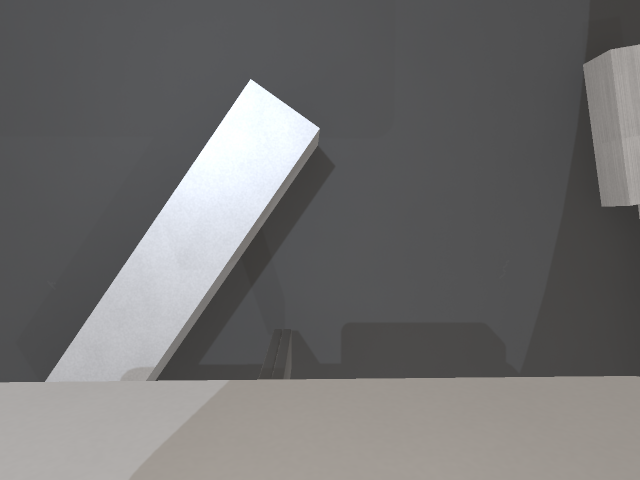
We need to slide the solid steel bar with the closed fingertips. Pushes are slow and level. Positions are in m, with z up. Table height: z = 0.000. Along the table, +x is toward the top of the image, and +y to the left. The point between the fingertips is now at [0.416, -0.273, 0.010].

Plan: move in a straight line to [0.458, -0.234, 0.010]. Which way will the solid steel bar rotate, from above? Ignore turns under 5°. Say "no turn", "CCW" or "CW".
CCW
